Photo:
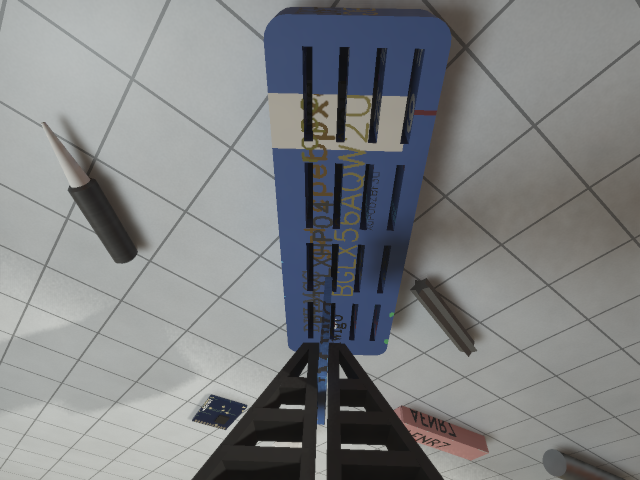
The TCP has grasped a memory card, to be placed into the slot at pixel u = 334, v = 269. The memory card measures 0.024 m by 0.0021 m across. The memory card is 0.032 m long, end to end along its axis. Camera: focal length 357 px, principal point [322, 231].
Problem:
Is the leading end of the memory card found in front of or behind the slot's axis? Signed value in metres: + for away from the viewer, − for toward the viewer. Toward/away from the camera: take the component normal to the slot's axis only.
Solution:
-0.0038

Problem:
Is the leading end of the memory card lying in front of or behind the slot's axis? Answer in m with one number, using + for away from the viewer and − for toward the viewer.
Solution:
-0.0038

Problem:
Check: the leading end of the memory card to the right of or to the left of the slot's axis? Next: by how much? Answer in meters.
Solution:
Left, 0.0019 m

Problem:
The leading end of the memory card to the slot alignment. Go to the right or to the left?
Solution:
Right

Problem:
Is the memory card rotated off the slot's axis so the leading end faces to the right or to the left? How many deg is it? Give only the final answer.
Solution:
Right, 1°

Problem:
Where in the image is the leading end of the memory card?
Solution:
[327, 303]

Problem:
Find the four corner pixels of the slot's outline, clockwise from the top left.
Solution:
[332, 243], [339, 243], [336, 291], [330, 291]

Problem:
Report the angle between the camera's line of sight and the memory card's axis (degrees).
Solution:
49°

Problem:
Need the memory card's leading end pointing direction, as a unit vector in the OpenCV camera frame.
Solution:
[0.06, -0.61, 0.79]

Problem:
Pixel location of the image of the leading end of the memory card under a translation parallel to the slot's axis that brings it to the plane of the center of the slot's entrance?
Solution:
[329, 261]
